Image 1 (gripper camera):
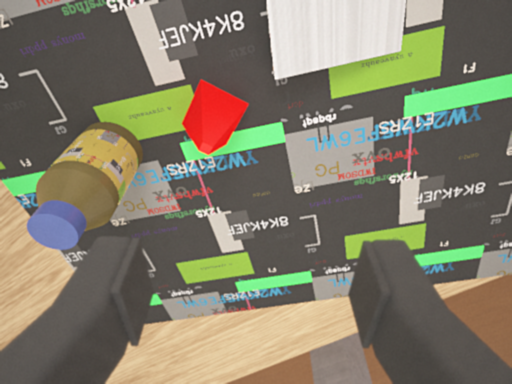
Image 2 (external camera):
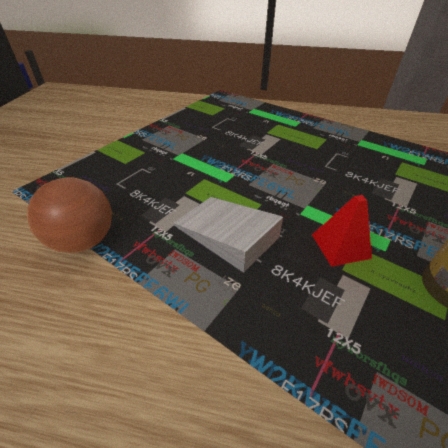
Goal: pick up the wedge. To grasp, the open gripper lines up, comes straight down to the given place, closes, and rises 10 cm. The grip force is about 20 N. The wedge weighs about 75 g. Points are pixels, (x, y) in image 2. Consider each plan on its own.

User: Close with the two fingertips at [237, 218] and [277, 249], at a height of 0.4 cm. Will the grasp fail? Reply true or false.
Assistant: true

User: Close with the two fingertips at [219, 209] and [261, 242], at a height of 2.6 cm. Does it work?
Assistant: No
